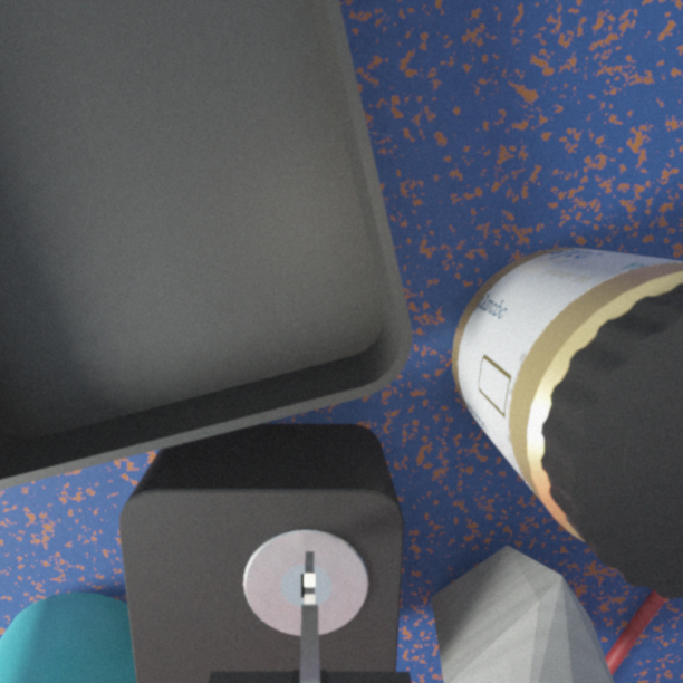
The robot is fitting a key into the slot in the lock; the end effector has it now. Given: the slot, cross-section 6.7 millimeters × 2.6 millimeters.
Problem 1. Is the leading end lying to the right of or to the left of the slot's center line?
Right
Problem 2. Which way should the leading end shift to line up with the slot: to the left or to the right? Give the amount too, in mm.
0.7 mm left
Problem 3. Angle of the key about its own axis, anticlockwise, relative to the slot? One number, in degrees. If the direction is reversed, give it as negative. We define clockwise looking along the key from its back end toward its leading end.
0.0
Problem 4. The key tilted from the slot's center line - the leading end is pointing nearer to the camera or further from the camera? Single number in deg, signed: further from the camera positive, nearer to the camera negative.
-9.1
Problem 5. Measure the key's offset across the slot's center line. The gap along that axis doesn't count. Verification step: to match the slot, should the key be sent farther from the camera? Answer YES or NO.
YES
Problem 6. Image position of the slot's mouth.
(306, 585)
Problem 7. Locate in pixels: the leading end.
(309, 554)
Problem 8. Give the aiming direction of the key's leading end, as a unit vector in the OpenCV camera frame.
[0.00, -0.43, 0.90]
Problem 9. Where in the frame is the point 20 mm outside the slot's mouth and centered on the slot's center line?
(305, 651)
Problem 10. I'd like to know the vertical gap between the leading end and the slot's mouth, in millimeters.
4.3
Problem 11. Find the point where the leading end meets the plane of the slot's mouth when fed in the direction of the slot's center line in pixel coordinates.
(309, 543)
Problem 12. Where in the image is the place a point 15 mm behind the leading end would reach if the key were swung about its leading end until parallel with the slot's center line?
(309, 600)
